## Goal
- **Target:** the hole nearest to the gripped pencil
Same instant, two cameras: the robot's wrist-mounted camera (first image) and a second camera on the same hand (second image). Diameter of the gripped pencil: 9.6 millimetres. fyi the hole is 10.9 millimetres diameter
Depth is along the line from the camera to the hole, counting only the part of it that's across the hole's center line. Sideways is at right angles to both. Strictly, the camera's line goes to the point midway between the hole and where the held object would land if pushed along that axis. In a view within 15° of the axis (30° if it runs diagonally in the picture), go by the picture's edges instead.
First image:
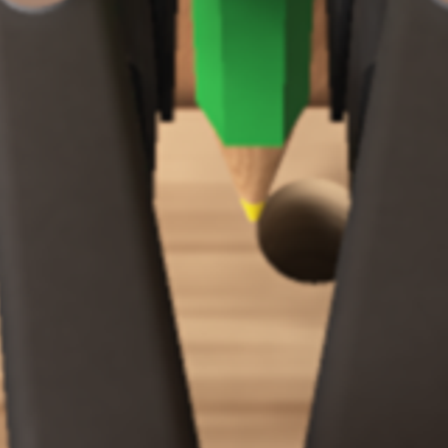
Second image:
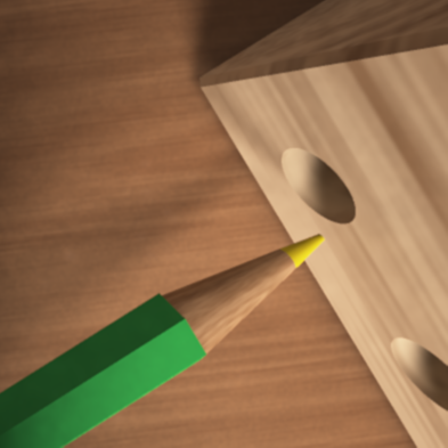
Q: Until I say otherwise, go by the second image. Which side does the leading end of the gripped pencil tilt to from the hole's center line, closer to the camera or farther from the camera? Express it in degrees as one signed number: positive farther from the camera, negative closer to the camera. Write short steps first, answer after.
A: Leading end at (321, 237)
30 mm back along its center line: (114, 367)
If it were straight, that would be at (114, 367)
The difference has a component of 0.3 px closer to the camera
At about 0.99 px/mm, that's 0.3 / 0.99 = 0.3 mm
Its rear end leans asin(0.3 / 30) = 1° that way, so its leading end points farther from the camera
Answer: +1
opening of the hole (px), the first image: (313, 230)
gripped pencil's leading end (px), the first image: (253, 216)
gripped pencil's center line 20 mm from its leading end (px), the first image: (253, 106)
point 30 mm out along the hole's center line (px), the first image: (320, 58)
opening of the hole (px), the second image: (316, 185)
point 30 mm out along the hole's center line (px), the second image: (109, 315)
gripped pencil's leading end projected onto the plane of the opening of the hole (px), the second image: (340, 225)
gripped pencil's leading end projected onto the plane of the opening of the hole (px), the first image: (253, 230)
